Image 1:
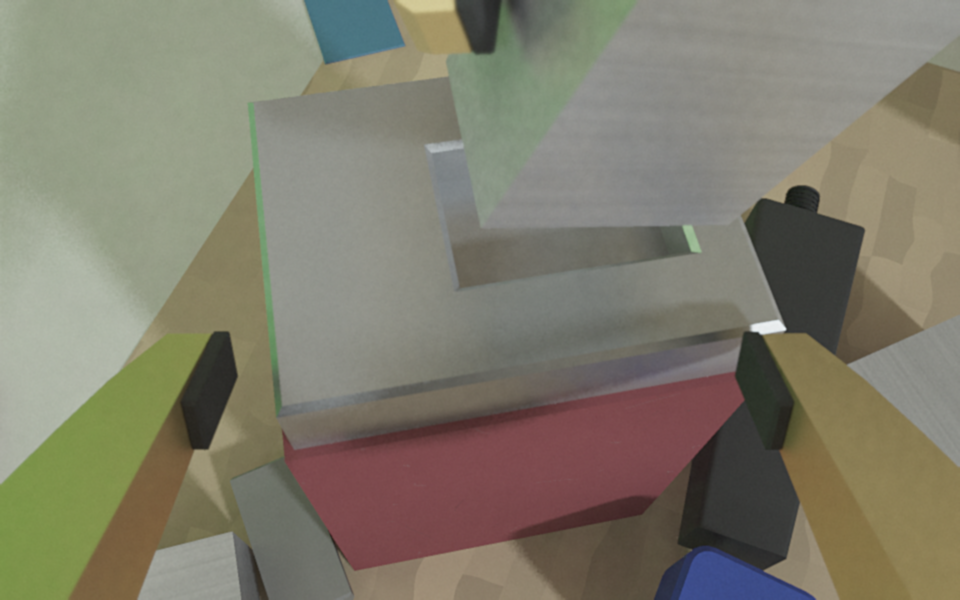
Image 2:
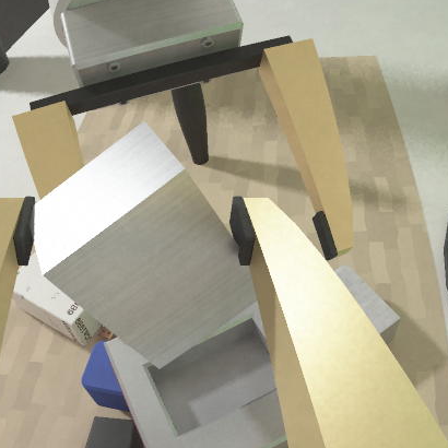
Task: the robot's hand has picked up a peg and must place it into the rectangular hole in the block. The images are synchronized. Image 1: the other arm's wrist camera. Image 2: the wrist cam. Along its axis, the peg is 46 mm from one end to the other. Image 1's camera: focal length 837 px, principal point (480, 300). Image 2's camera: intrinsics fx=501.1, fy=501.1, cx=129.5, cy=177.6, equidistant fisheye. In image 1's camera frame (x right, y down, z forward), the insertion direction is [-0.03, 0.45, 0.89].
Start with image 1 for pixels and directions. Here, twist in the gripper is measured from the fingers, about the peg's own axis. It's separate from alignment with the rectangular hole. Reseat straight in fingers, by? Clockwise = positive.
+21°
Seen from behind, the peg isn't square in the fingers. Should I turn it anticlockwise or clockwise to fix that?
clockwise
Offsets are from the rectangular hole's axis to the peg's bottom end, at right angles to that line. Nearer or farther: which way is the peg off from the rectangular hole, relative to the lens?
Nearer
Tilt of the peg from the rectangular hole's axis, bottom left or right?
left
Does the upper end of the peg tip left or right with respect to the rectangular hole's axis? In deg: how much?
right, 17°
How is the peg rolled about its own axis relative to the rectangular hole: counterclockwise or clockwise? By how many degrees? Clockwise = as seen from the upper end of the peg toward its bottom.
counterclockwise, 1°
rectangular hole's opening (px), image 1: (558, 197)
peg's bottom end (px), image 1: (590, 144)
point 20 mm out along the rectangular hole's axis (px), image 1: (575, 112)
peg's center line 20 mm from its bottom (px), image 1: (676, 35)
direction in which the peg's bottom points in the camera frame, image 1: [-0.32, 0.40, 0.86]
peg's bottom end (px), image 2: (196, 301)
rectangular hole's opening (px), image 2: (217, 373)
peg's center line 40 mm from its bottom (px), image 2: (112, 209)
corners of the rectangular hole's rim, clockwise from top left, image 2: (146, 366), (251, 315), (292, 377), (178, 434)
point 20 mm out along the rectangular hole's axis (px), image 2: (209, 339)
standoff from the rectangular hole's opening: 25.1 mm
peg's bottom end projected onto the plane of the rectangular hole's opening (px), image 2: (207, 347)
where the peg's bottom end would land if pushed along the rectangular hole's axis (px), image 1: (565, 249)
